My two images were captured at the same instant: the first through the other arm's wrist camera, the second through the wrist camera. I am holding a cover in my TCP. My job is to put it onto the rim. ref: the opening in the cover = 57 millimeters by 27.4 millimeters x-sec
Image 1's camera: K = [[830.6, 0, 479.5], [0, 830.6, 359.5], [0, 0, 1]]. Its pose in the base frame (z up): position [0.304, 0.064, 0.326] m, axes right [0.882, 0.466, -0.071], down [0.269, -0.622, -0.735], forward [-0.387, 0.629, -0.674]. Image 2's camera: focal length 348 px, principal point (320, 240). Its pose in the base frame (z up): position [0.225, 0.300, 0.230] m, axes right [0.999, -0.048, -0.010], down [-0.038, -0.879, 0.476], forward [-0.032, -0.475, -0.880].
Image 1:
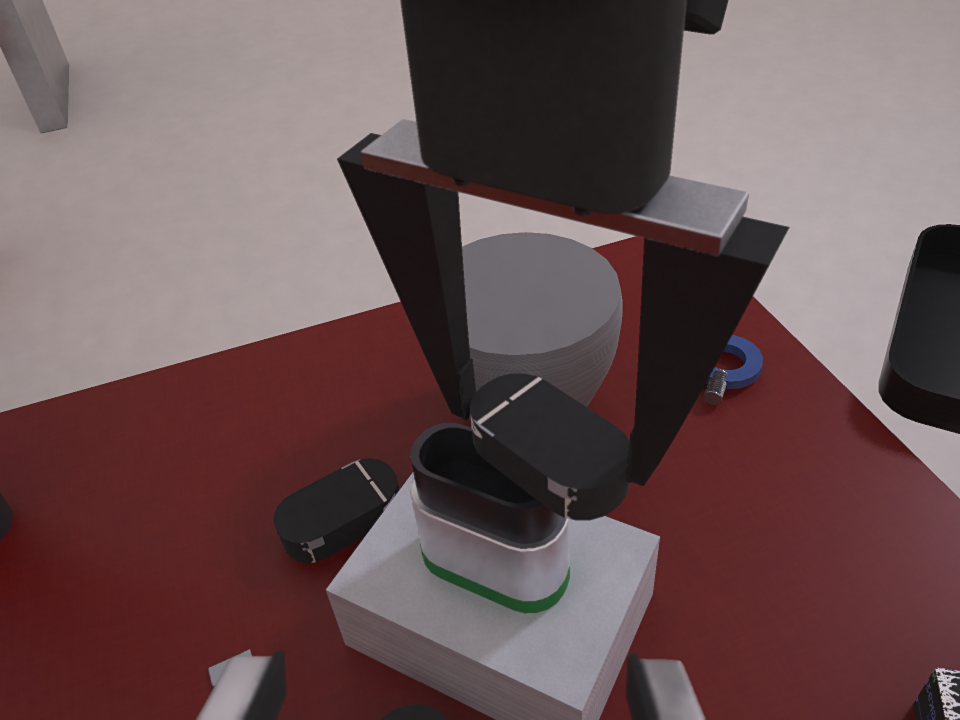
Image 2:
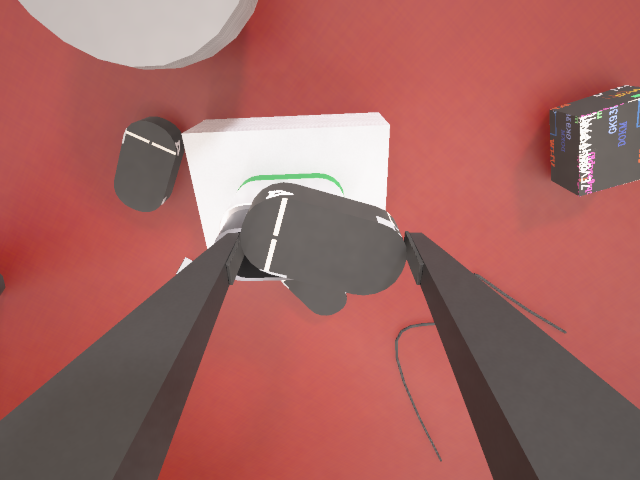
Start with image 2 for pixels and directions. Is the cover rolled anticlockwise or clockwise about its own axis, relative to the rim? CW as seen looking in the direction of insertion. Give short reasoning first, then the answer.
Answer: Across its leading end, its midline runs from (250, 210) to (394, 248)
Matched to the rim, that would run from (249, 232) to (400, 227)
So it's rolled about 19° clockwise
=> Clockwise
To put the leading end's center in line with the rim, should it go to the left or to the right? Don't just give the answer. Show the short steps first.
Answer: Leading end at (324, 230), rim at (278, 254)
Gap along the axis ≈ 0.3 mm
Pushed straight on, it lands at (324, 229)
Its miss has a component of 42.1 px to the right
Scale that way ≈ 2.42 px/mm
Offset = 42.1 / 2.42 = 17.4 mm
=> Left
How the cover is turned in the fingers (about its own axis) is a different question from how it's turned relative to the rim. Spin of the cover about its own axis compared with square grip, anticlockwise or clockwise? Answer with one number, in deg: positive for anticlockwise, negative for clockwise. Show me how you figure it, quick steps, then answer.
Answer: Across its leading end, its midline runs from (250, 210) to (394, 248)
Square in the fingers, that would run from (249, 230) to (399, 230)
So it's rolled about 17° clockwise
=> -17
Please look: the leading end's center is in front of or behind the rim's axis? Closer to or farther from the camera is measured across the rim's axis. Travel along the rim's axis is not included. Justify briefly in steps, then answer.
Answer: Image 2: leading end at (324, 230), rim at (278, 254)
Image 1: leading end at (548, 459), rim at (484, 463)
Let g be the gap along the axis, d the offset away from image 2's camera, and s the offset to the right in image 2
s ≈ 17.4 mm
In image 2 it looks -13.5 mm out along the axis: 0.52 g + 0.85 d - 0.1 s = -13.5
In image 1 it looks -0.7 mm out along the axis: 0.65 g - 0.56 d - 0.51 s = -0.7
Solving: g = 0.4 mm, d = -14.1 mm
=> In front
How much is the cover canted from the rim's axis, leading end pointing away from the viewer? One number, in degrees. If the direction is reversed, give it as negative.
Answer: 1
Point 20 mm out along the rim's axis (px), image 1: (480, 424)
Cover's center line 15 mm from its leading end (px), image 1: (548, 429)
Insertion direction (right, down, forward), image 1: [0.07, 0.74, 0.67]
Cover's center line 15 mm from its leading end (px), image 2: (324, 248)
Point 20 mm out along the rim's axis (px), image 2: (272, 282)
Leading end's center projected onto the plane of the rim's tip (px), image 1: (548, 459)
